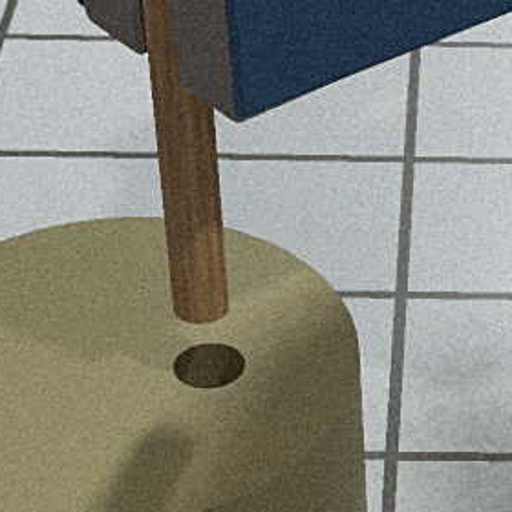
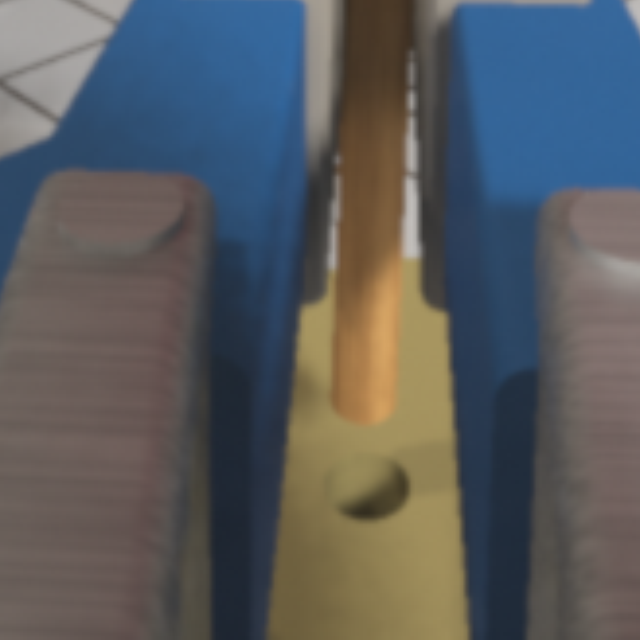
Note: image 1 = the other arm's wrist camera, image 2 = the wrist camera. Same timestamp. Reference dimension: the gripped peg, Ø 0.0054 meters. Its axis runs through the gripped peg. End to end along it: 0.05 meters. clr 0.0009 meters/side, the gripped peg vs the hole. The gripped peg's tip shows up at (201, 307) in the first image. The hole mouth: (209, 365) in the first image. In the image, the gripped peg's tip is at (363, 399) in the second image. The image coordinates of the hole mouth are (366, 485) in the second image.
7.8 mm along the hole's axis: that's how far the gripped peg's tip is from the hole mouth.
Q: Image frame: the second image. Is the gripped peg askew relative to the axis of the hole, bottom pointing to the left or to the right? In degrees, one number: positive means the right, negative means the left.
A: -1
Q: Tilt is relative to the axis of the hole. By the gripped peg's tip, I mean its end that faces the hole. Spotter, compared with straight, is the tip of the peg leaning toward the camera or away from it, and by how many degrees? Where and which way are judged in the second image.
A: Away from the camera, 2°
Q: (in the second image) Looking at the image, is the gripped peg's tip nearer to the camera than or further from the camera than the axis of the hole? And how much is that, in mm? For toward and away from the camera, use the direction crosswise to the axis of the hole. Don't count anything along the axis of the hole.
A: 0.4 mm further
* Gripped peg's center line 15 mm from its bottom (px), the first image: (189, 176)
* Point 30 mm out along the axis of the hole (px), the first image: (179, 110)
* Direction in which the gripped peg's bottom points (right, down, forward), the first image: [-0.05, 0.74, 0.67]
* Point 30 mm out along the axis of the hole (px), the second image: (372, 157)
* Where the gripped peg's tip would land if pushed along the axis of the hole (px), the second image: (361, 481)
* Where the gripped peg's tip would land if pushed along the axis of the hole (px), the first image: (208, 369)
